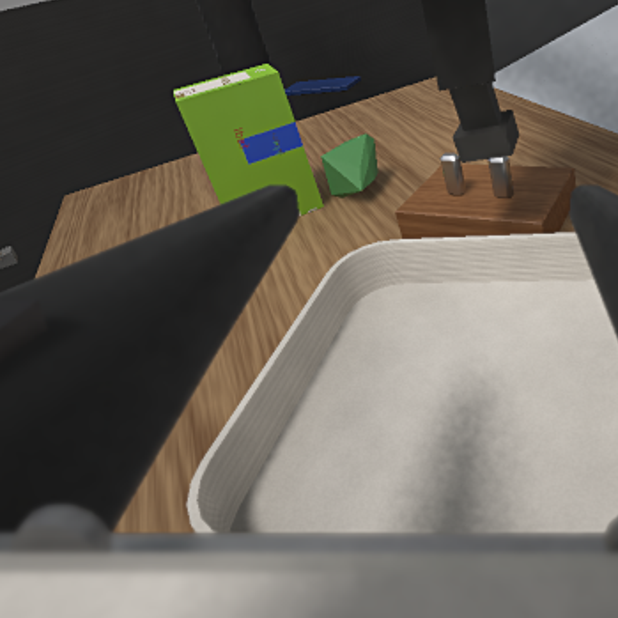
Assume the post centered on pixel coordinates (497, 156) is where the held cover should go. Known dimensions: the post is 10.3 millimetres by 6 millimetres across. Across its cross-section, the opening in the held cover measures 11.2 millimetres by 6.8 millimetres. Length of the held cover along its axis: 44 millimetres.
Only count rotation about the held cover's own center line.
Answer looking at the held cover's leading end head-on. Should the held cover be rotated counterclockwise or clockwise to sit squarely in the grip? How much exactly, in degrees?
clockwise, 17°
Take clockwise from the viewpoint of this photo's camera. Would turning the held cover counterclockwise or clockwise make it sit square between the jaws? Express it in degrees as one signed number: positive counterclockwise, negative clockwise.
17
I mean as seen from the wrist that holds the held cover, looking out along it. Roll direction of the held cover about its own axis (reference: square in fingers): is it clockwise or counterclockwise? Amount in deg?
clockwise, 17°
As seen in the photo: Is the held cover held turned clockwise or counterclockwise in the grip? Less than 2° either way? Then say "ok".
clockwise
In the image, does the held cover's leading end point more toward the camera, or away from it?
away
